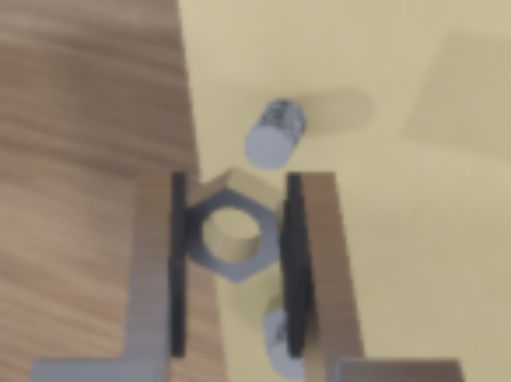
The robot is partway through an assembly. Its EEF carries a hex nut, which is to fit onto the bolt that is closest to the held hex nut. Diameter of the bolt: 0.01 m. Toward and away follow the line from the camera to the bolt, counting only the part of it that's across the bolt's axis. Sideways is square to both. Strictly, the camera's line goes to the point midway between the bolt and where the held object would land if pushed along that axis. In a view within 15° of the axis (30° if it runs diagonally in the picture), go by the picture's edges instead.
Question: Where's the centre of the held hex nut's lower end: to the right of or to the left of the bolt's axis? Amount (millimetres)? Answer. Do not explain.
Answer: Right, 2 mm
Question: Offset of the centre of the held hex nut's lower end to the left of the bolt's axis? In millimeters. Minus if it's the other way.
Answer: -2
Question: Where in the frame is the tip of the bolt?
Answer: (267, 149)
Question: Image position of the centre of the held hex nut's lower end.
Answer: (239, 213)
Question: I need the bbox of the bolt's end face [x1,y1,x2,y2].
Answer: [244, 127, 290, 171]
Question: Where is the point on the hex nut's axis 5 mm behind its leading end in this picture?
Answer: (235, 226)
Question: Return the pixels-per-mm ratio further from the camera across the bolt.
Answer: 4.5
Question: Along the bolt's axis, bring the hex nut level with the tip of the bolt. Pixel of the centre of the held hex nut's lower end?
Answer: (269, 160)
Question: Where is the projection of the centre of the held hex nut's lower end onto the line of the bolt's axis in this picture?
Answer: (236, 200)
